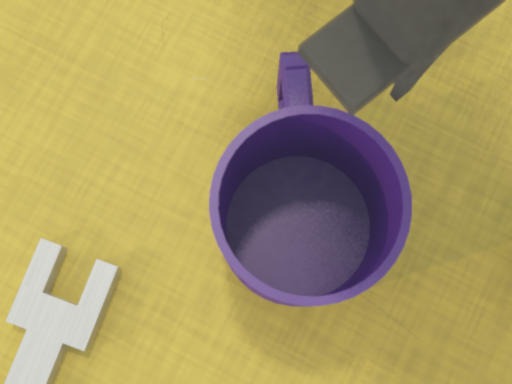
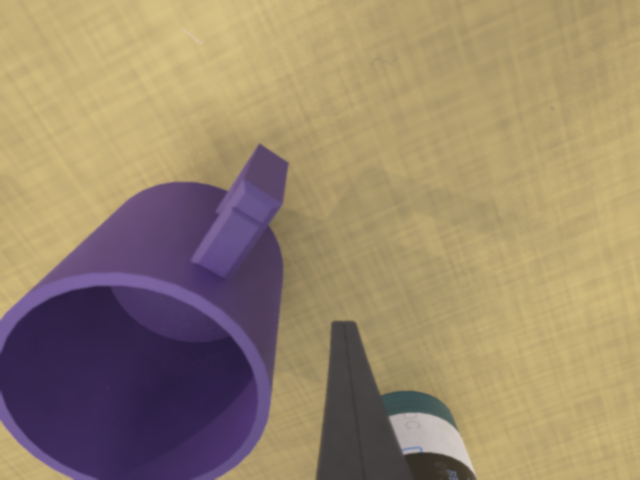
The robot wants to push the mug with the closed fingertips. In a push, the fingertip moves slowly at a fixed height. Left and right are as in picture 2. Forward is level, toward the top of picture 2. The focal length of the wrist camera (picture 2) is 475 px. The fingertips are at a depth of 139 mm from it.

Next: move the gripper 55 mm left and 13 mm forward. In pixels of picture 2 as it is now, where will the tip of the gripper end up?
(149, 289)

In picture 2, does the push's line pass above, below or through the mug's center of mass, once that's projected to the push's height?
Above it

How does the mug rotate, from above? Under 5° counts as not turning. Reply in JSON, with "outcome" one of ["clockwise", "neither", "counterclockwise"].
{"outcome": "counterclockwise"}

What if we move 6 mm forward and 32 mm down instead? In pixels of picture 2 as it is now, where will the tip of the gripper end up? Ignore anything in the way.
(337, 260)

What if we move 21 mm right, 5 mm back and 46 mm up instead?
(459, 465)
